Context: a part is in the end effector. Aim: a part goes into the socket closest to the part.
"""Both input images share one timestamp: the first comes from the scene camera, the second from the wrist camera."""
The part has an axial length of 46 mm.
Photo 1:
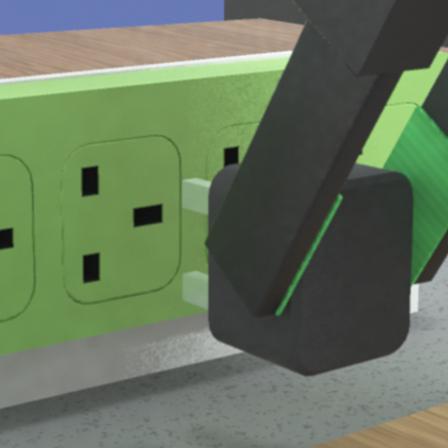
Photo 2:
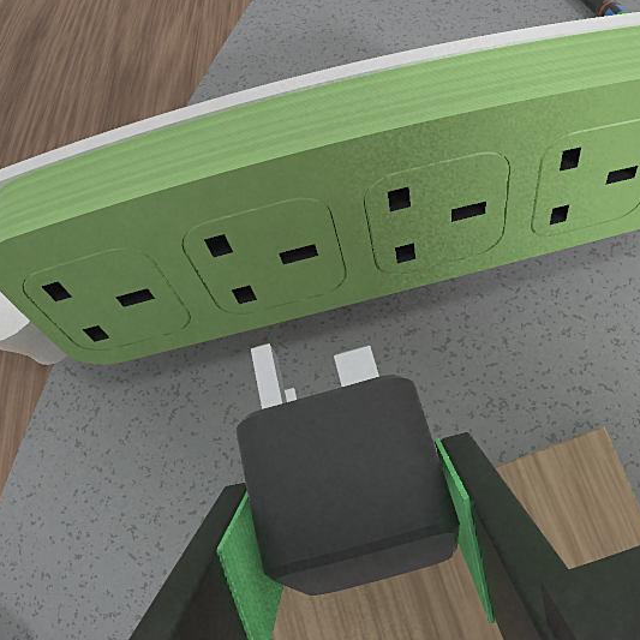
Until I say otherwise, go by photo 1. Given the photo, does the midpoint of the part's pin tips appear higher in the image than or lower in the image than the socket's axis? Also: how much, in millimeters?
Higher, 5 mm
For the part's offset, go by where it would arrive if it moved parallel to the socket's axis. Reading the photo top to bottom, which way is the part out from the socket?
Toward the top
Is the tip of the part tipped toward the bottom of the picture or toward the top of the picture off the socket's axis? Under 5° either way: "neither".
neither
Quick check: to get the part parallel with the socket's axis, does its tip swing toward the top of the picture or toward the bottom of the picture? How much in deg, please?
Up, 1°
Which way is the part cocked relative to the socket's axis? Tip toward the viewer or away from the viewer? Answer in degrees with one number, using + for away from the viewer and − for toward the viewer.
-1
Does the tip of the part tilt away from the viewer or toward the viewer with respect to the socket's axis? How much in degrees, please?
Toward, 1°
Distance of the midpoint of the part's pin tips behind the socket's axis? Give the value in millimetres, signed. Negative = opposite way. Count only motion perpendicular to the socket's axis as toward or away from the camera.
6
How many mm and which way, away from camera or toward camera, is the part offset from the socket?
6 mm away from the camera.
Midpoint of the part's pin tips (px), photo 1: [220, 232]
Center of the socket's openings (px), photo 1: [123, 219]
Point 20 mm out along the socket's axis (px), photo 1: [168, 236]
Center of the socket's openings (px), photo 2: [269, 262]
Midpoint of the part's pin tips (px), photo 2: [319, 362]
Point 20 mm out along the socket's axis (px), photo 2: [281, 332]
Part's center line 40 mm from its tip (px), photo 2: [365, 541]
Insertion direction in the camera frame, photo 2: [-0.22, -0.81, 0.54]
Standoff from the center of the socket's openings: 31 mm
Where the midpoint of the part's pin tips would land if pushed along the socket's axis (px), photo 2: [295, 250]
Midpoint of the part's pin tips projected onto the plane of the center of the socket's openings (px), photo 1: [147, 208]
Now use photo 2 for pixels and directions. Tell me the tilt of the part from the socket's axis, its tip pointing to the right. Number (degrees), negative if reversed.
-2
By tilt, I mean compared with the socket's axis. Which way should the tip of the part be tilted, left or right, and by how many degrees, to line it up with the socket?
Right, 2 degrees
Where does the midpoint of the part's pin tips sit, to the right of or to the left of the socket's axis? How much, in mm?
Right, 7 mm
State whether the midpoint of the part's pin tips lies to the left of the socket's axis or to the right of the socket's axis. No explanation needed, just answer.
Right
